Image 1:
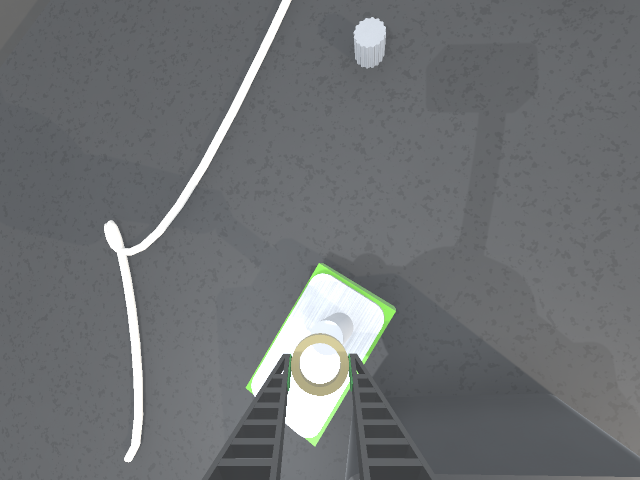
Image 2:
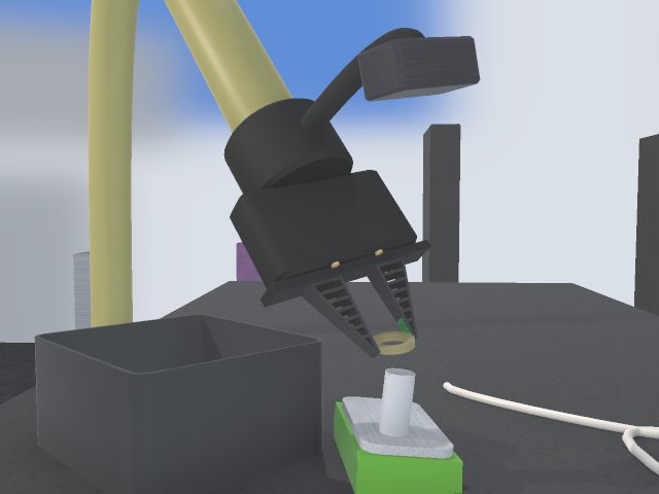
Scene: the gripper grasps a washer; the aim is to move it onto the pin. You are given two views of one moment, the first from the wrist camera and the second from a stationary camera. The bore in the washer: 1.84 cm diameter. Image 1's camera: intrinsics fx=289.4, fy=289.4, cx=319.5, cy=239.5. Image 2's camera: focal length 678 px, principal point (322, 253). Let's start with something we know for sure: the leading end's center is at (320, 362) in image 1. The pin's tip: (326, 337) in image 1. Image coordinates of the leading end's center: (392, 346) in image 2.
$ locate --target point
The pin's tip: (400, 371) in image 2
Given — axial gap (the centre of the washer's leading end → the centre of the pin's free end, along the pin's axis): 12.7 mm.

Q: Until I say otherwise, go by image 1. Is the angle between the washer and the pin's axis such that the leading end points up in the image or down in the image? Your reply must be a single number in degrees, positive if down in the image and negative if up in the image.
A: +1
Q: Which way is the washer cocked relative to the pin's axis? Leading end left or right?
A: Left
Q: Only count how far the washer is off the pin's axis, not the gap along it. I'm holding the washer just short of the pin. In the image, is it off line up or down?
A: down
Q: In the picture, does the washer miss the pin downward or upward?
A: It misses downward in the picture.
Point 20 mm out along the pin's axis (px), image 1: (315, 346)
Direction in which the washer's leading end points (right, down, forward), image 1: [0.00, 0.15, 0.99]
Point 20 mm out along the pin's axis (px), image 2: (404, 337)
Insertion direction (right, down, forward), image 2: [-0.11, 0.99, 0.06]
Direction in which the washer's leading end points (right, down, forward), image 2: [0.09, 0.97, 0.23]
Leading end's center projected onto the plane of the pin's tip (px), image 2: (390, 368)
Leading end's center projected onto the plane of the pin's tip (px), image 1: (326, 355)
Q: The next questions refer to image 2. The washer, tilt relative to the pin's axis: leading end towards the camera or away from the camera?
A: Away
